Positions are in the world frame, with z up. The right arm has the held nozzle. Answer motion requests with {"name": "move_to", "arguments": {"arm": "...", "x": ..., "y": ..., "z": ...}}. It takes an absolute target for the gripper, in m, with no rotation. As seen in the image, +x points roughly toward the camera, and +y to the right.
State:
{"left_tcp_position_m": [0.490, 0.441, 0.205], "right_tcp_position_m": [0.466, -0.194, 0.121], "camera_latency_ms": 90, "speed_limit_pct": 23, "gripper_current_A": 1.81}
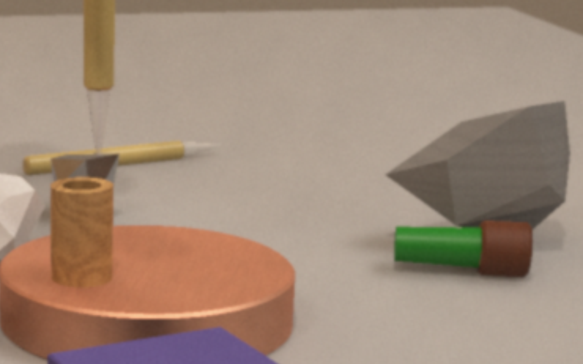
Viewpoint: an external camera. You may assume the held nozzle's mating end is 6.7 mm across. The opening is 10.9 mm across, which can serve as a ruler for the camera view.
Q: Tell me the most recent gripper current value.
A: 1.81 A

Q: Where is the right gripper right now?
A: [0.466, -0.194, 0.121]
